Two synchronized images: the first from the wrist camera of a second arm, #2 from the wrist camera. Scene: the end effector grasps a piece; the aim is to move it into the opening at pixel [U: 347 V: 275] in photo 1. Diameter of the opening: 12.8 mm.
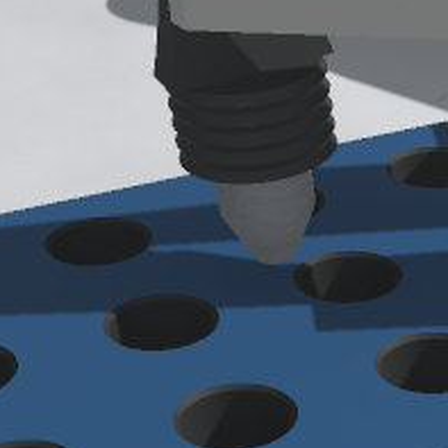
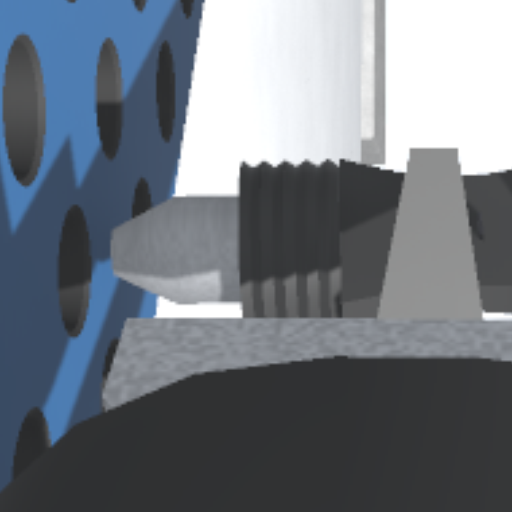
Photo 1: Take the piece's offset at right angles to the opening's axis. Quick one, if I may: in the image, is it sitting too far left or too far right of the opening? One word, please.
left

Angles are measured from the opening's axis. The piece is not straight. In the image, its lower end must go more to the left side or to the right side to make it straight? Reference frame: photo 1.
left

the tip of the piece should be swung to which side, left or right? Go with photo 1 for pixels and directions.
left

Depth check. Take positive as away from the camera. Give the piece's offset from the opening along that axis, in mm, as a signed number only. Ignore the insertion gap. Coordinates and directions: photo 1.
+2.7
